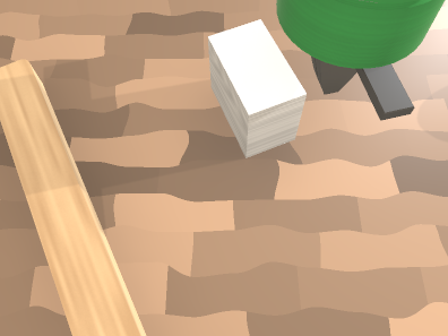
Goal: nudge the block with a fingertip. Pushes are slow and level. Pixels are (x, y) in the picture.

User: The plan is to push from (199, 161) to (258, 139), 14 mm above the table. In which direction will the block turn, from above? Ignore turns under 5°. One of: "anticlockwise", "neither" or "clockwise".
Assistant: anticlockwise
